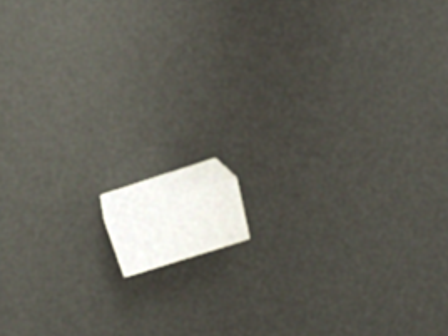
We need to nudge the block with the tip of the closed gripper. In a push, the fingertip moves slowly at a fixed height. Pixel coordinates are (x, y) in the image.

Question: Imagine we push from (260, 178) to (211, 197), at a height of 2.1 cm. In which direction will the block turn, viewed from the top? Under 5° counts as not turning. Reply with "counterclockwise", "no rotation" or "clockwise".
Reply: no rotation
